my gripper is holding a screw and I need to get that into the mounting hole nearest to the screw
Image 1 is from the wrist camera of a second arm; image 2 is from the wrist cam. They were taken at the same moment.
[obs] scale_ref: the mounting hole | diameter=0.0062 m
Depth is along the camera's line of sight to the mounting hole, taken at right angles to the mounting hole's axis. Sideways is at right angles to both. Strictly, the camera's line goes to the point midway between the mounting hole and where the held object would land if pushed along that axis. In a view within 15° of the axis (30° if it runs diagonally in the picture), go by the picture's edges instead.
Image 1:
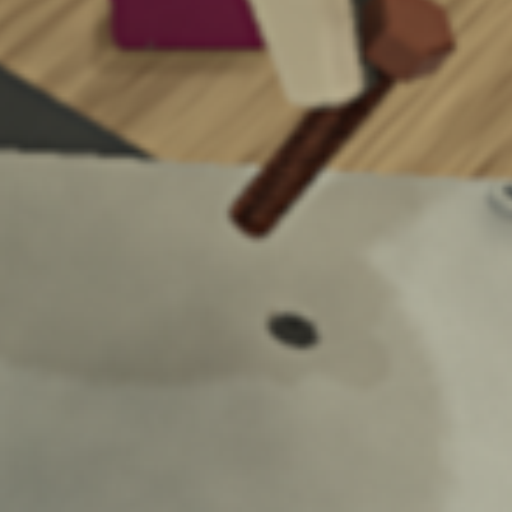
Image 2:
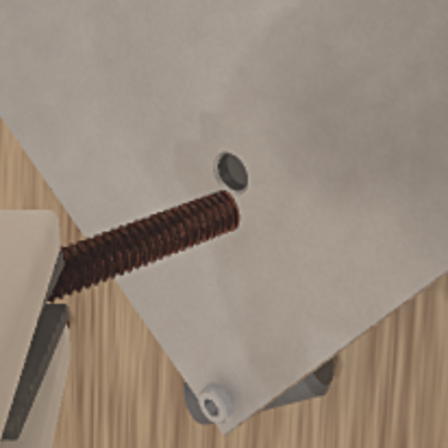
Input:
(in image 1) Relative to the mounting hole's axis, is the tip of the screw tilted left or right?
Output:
left
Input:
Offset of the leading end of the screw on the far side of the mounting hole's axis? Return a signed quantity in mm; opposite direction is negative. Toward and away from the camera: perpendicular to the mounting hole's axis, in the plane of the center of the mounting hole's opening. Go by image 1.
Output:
2.0
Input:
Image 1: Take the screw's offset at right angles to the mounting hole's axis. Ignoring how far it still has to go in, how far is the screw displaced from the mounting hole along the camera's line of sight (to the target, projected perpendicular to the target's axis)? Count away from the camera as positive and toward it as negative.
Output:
+2.0 mm
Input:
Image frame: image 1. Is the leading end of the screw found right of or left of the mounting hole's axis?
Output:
left
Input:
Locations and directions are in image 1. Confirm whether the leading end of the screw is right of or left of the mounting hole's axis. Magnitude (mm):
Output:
left, 9.4 mm
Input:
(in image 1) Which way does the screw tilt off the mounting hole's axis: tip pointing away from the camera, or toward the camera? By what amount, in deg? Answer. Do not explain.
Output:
away, 7°
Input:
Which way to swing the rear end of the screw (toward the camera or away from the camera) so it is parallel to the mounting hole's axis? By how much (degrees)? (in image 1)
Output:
away, 7°
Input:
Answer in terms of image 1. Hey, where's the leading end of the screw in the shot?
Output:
(249, 220)
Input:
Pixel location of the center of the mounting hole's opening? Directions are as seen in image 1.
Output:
(294, 327)
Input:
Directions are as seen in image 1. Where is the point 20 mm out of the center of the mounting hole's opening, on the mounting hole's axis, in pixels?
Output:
(341, 200)
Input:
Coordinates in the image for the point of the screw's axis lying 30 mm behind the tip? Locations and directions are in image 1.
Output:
(379, 64)
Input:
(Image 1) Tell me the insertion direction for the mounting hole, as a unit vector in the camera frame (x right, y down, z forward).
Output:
[-0.29, 0.80, 0.52]
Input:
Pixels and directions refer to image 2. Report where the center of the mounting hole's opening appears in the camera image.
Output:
(230, 173)
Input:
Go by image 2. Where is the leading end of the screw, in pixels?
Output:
(229, 209)
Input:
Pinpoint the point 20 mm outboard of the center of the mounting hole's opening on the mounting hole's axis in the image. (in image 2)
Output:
(137, 228)
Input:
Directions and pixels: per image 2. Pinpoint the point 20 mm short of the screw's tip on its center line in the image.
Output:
(93, 260)
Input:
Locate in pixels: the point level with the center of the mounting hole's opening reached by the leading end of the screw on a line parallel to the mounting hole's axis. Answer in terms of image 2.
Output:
(277, 178)
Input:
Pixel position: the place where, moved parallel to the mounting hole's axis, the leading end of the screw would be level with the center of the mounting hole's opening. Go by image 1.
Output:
(225, 291)
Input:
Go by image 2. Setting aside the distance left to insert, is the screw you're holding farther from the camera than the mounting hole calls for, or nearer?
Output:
Nearer
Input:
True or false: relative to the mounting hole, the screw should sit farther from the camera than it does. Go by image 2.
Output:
True
